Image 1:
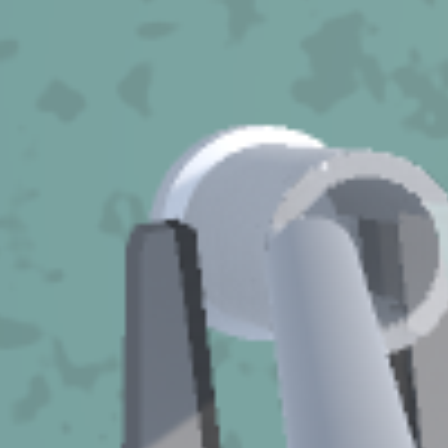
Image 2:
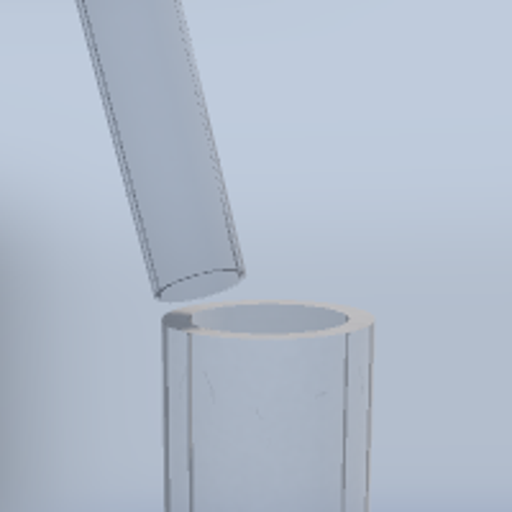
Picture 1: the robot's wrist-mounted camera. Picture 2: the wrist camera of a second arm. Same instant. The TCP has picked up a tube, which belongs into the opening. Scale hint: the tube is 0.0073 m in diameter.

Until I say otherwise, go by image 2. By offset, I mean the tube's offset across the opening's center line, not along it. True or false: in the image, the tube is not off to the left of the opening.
False
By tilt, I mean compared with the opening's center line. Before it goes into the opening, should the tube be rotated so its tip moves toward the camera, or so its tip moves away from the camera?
It should be rotated so its tip moves toward the camera.
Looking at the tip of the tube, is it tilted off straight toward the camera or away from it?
Away
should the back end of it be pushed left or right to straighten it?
right
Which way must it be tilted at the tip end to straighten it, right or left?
left
